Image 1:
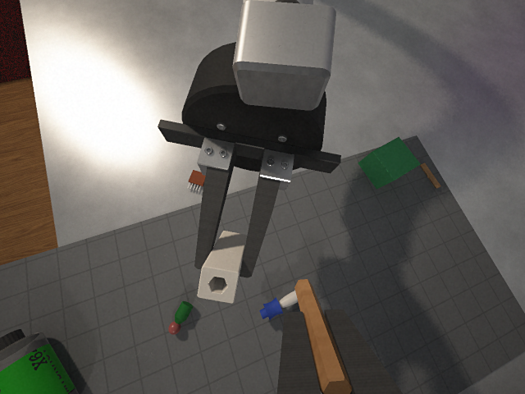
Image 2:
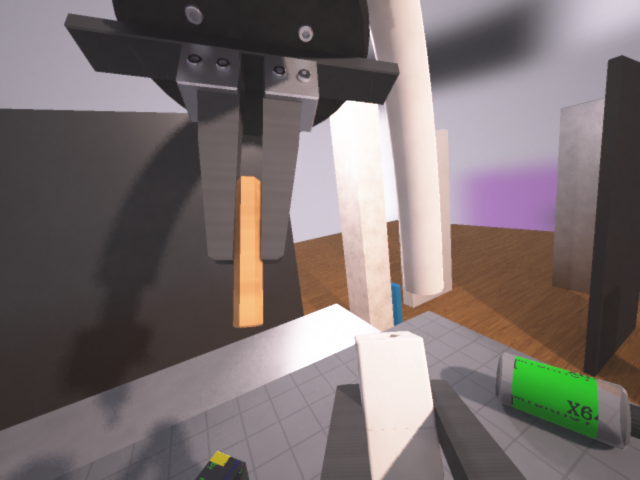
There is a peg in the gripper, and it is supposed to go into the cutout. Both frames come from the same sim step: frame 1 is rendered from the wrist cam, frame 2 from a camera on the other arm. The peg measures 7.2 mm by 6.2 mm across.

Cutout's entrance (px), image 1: (217, 285)
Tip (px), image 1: (303, 286)
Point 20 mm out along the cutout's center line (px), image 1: (205, 319)
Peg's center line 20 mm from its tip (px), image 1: (315, 323)
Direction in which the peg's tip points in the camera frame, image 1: [0.00, -0.14, 0.99]
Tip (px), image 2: (248, 326)
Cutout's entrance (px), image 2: (384, 335)
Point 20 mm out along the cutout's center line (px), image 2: (375, 262)
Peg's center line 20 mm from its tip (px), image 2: (248, 247)
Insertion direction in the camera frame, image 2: [0.07, 0.96, -0.26]
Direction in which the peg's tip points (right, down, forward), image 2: [0.07, 0.96, -0.26]
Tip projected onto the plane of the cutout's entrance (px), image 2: (248, 349)
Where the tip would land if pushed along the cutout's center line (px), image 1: (300, 278)

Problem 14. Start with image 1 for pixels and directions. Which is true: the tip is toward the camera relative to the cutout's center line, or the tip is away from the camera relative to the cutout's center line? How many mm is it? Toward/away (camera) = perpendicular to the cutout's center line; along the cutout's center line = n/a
4.3 mm toward

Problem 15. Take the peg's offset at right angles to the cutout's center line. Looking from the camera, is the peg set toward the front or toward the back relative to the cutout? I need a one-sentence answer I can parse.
It is set toward the front.

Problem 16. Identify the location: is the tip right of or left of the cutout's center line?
Right

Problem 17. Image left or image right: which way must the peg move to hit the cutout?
Image left

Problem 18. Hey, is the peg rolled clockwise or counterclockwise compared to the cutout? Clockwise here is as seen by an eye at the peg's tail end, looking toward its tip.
Counterclockwise

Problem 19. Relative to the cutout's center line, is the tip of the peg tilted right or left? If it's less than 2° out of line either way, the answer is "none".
none
